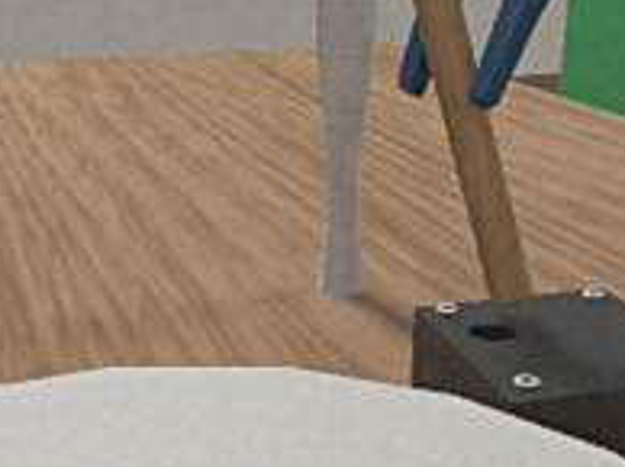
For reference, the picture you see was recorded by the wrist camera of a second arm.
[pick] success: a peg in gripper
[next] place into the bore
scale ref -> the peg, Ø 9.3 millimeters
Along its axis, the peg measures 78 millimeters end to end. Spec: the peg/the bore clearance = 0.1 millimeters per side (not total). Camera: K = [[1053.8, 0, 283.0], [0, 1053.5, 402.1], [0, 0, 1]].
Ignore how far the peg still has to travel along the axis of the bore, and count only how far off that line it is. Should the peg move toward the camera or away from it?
toward
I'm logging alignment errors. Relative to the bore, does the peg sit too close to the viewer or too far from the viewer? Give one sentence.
It sits too far from the viewer.
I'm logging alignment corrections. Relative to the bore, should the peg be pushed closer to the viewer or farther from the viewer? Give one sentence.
It should be pushed closer to the viewer.
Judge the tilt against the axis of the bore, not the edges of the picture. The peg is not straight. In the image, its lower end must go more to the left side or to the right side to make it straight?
left
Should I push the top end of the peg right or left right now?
Right
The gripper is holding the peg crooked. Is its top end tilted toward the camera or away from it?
away
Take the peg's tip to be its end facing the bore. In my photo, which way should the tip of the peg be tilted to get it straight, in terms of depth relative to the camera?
Away from the camera
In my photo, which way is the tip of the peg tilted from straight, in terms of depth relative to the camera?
Toward the camera
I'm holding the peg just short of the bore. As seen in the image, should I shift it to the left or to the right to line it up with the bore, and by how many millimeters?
To the left, 4 mm
